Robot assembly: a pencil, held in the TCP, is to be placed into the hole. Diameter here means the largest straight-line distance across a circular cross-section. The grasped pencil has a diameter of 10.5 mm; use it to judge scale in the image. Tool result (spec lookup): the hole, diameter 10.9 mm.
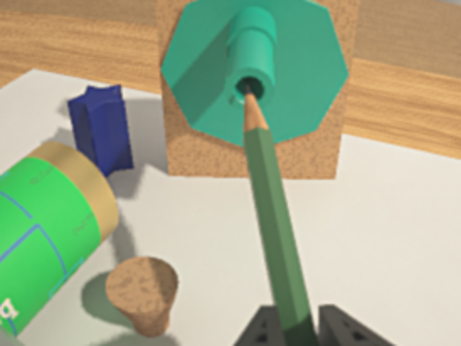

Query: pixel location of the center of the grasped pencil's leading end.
(246, 85)
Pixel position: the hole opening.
(249, 90)
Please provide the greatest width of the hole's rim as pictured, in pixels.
30 px
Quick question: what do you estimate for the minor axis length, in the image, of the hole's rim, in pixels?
27 px
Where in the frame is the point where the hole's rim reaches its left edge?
(234, 89)
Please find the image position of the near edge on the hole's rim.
(250, 76)
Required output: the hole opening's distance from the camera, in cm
16.9 cm
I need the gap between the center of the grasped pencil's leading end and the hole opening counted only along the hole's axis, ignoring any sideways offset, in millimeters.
3.0 mm
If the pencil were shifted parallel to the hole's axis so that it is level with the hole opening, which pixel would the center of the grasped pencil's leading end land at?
(247, 82)
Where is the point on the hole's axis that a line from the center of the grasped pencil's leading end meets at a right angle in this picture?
(249, 94)
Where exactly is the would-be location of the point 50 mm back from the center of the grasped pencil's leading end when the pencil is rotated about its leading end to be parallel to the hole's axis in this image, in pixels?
(241, 170)
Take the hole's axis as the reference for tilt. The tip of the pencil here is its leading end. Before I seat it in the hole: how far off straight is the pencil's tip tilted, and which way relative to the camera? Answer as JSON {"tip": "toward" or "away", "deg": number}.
{"tip": "toward", "deg": 22}
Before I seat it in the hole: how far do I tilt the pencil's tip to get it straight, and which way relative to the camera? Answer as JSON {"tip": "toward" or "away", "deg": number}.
{"tip": "away", "deg": 22}
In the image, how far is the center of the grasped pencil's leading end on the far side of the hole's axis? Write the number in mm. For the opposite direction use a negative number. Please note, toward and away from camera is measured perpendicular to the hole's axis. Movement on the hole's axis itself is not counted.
-3.3
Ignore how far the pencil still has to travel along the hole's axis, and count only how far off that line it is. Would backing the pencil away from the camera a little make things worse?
No
